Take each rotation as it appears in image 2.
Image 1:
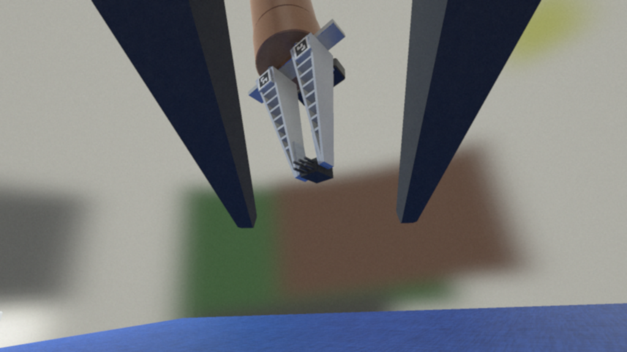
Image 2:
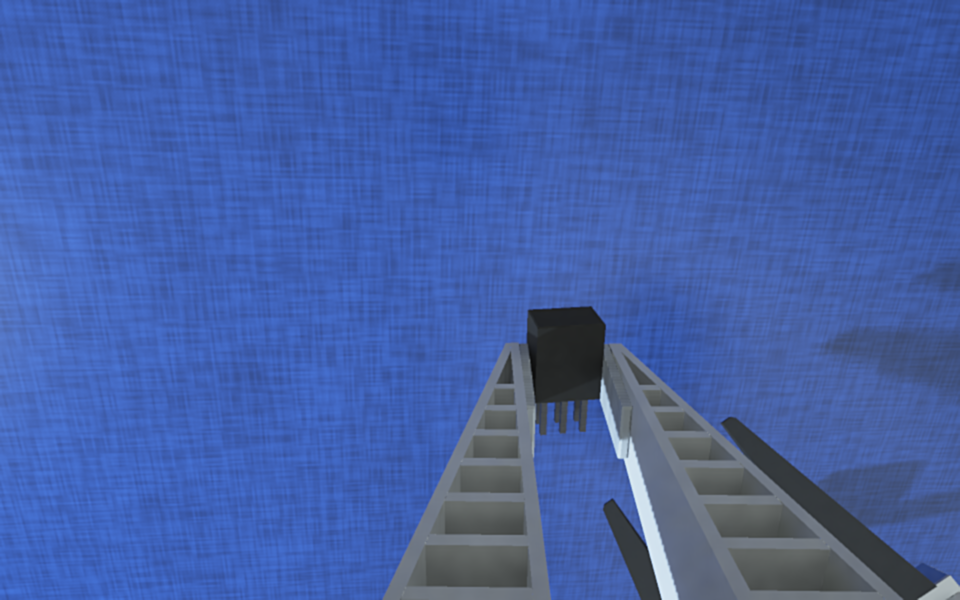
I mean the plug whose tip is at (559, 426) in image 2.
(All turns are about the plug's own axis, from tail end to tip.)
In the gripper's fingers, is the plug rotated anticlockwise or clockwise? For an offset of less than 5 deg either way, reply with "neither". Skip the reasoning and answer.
anticlockwise
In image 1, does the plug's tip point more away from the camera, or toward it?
toward
